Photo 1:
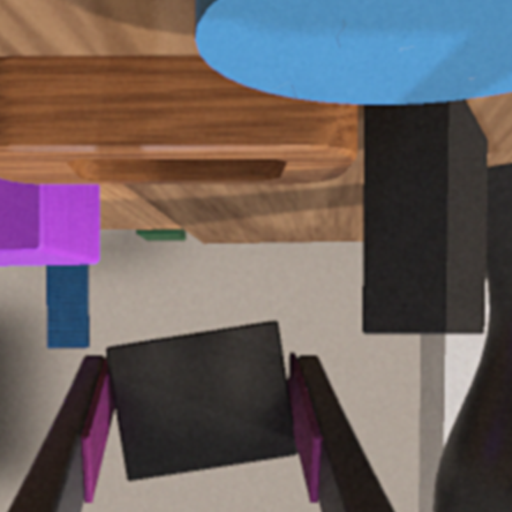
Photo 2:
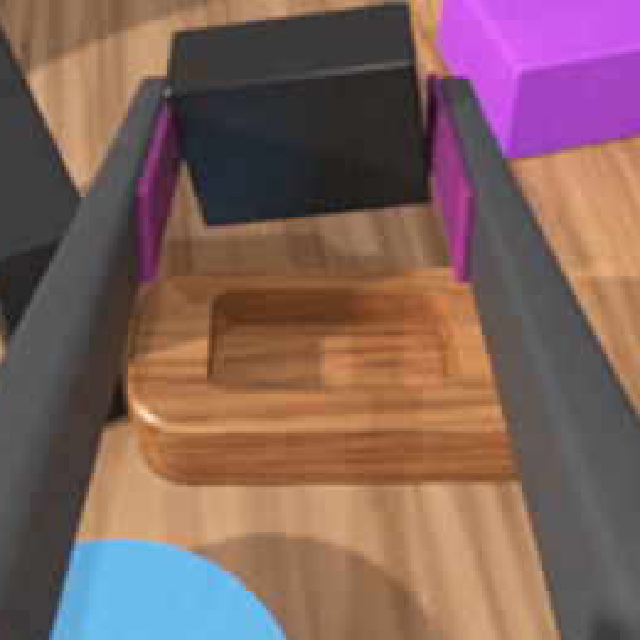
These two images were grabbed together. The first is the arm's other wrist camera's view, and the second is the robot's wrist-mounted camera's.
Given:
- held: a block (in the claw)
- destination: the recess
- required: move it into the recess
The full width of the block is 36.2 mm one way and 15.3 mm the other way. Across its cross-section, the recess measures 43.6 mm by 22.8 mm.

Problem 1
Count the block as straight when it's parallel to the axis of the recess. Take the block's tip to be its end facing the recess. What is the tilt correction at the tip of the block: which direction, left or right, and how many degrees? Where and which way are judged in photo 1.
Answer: Right, 9°
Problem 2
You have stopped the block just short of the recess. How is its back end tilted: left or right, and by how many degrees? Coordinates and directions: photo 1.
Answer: Right, 9°
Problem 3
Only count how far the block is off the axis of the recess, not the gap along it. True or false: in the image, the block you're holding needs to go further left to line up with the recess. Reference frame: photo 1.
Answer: True
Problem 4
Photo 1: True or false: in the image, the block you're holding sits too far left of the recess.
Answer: False
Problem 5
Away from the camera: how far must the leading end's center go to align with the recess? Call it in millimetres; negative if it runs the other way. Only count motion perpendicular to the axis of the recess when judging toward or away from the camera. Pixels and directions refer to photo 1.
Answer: -4
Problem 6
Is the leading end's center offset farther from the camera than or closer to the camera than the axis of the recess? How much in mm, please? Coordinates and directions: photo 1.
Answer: 4 mm farther
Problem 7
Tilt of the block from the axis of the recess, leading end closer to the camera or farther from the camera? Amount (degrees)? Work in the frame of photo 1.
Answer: 1° closer
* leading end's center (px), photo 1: (191, 333)
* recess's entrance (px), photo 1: (178, 170)
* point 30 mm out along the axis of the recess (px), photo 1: (178, 315)
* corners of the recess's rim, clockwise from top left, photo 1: (63, 158), (289, 158), (279, 180), (81, 181)
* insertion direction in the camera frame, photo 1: [0.00, -1.00, -0.04]
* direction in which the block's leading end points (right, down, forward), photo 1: [-0.16, -0.99, -0.06]
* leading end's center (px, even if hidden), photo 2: (317, 184)
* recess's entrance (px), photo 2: (331, 337)
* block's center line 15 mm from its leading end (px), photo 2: (303, 113)
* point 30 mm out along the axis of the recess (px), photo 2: (334, 220)
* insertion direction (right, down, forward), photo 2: [0.00, 0.76, 0.65]
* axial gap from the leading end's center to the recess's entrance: 34 mm
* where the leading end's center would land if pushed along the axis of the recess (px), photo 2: (316, 316)
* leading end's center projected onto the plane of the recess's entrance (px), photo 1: (191, 174)
